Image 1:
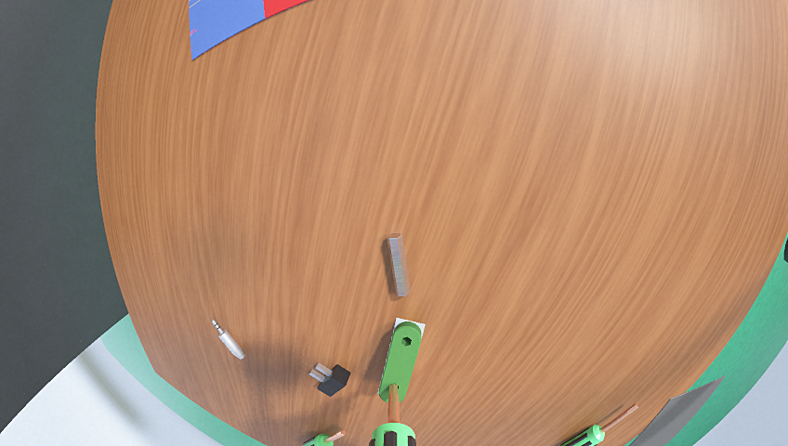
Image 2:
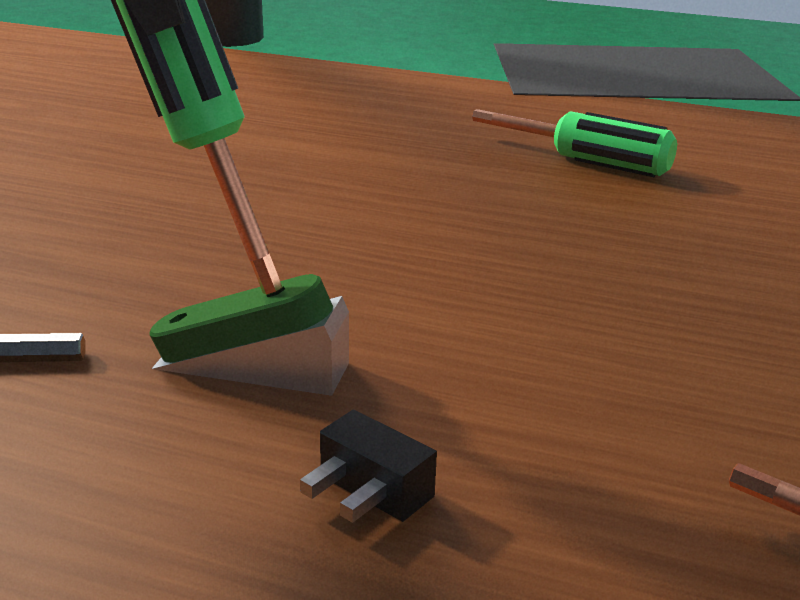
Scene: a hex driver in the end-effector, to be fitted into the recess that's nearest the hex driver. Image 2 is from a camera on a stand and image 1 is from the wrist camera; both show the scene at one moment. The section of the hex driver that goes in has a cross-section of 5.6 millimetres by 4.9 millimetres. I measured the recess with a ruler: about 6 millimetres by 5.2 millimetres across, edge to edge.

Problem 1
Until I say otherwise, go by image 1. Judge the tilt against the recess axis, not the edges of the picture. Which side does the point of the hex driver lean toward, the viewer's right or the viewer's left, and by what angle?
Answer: The viewer's left, 6°

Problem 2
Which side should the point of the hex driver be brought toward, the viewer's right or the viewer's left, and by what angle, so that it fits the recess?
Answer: The viewer's right, 6°

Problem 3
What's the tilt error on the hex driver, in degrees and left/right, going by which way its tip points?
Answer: 6° left

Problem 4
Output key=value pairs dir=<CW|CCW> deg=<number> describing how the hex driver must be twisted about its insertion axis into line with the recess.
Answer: dir=CW deg=13

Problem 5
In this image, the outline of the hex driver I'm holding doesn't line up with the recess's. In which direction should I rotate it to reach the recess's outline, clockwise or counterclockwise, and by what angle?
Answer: Clockwise, 13°.

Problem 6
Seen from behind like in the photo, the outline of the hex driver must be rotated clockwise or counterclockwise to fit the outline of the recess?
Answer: clockwise
